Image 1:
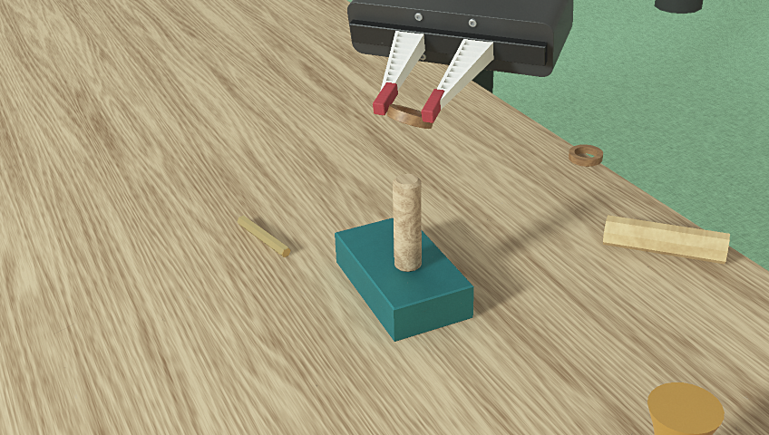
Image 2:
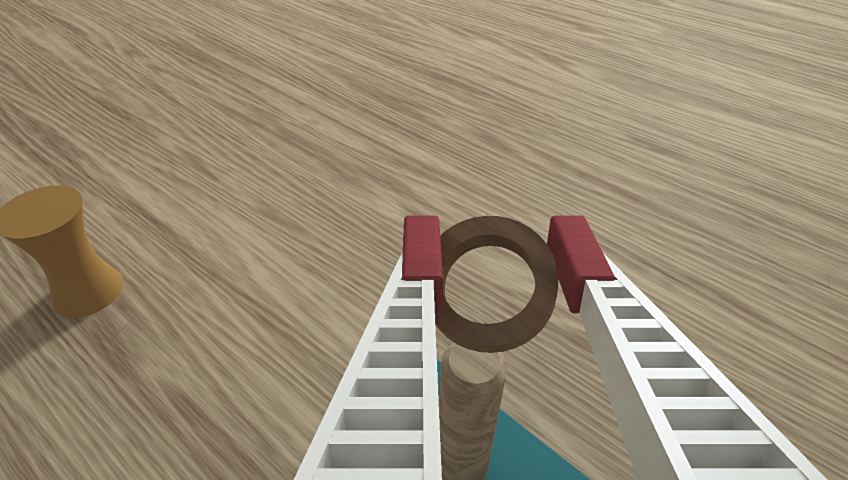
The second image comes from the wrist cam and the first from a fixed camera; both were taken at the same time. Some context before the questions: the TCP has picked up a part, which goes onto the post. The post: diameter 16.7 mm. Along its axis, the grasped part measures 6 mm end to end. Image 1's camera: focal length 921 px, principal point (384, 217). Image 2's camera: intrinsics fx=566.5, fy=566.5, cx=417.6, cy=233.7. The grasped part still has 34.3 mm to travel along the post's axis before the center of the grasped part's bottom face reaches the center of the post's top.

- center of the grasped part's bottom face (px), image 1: (409, 121)
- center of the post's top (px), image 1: (406, 179)
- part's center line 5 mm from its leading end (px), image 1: (411, 113)
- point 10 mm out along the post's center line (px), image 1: (406, 163)
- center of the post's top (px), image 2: (474, 360)
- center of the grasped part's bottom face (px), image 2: (489, 287)
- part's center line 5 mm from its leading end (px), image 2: (487, 279)
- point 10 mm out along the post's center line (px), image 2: (477, 337)
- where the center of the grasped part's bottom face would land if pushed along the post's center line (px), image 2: (477, 380)
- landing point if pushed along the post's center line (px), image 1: (409, 174)
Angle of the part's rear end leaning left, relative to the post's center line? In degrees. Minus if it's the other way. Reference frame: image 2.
6.1
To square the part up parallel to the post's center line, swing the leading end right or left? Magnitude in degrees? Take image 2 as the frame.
6.1 degrees left
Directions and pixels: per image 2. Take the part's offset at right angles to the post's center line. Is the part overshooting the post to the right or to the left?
right
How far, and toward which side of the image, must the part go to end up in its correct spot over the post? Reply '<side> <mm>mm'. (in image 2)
left 1mm
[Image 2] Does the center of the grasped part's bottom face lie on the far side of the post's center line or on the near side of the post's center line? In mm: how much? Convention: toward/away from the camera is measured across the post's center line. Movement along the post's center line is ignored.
5 mm to the near side
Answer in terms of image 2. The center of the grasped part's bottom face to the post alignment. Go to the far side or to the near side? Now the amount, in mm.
5 mm to the far side
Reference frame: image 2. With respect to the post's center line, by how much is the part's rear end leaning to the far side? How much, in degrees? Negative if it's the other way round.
-23.3
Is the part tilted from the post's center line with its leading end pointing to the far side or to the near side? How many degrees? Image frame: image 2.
23.3 degrees to the far side
